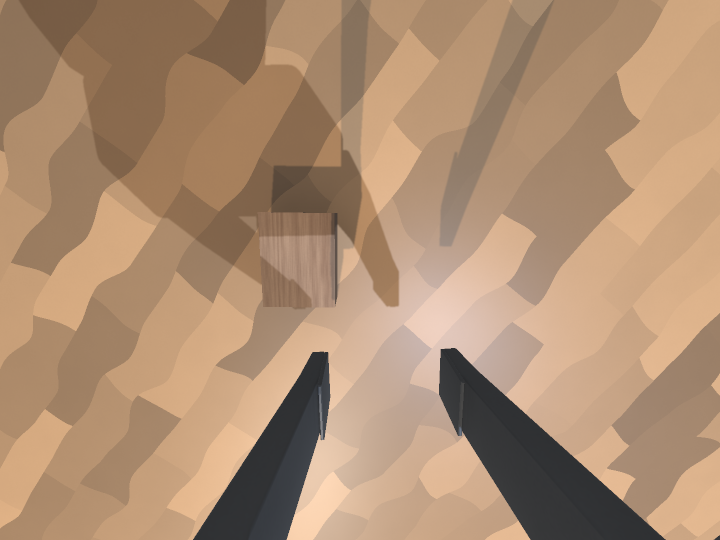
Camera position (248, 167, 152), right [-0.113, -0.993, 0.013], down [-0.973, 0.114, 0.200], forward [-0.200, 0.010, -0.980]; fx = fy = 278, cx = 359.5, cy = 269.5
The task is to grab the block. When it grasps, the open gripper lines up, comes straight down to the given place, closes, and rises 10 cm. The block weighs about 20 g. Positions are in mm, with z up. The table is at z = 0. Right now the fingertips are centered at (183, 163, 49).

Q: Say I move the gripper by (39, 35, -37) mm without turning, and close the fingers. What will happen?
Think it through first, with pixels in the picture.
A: Open fingertips: (258, 272) and (346, 270)
Their height above the table: 13 mm
Way in: clear.
The fingers overlap it by 8 mm from their tips.
Width at the pads: 35 mm
Once gripped, the pads press on it head-on.
Weight: about 20 g
Center of mass: (301, 258), 7 mm horizontally from the middle of where it's gripped
The pads can hold that.
Answer: It's held firmly, and lifts cleanly.
